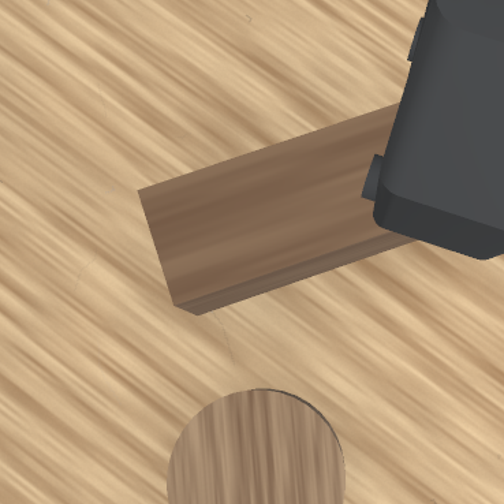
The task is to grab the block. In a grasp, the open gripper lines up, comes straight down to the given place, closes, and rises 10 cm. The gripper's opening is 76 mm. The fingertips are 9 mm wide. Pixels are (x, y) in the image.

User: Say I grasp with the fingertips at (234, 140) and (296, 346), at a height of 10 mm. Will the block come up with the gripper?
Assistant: Yes.
